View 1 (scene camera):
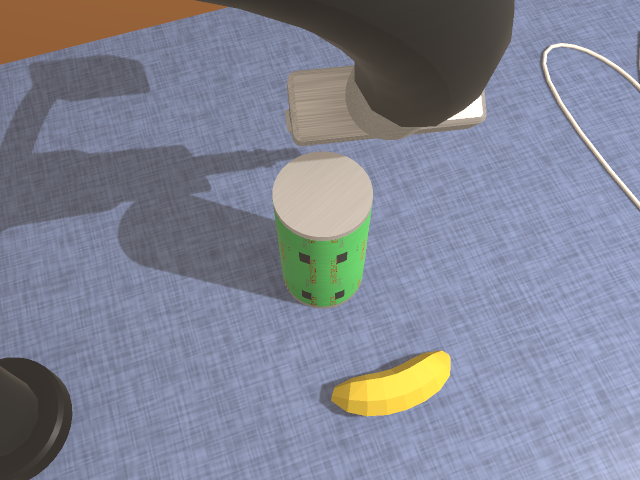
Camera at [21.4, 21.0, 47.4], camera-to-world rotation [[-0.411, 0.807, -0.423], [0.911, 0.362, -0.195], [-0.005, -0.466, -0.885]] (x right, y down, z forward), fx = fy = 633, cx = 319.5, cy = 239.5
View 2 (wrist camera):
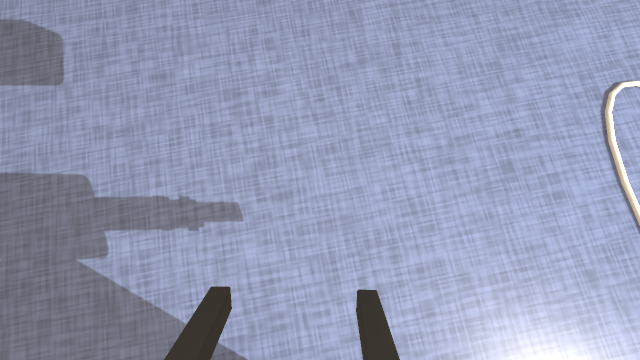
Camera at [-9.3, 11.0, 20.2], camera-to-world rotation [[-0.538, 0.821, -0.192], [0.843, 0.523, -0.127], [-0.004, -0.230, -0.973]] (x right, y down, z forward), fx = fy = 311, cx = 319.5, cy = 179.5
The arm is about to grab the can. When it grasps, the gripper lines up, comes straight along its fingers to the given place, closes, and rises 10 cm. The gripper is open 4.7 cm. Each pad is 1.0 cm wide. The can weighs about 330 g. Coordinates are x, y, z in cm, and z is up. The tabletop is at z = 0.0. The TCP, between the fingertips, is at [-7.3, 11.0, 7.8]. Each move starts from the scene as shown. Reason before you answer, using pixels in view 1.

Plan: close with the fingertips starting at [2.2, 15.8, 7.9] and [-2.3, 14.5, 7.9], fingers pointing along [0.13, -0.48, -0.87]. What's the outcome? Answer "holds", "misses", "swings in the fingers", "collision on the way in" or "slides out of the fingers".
Open fingertips: [367, 254] and [375, 197]
Their height above the table: 7.9 cm
Way in: clear.
The fingers overlap it by 0.5 cm from their tips.
They meet a corner or a slope.
That's too steep for friction to hold.
Answer: slides out of the fingers

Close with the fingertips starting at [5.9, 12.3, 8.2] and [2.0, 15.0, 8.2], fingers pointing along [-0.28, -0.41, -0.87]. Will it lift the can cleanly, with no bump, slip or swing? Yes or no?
Open fingertips: [300, 278] and [359, 246]
Their height above the table: 8.2 cm
Way in: a finger hits the can at [361, 239].
Answer: No
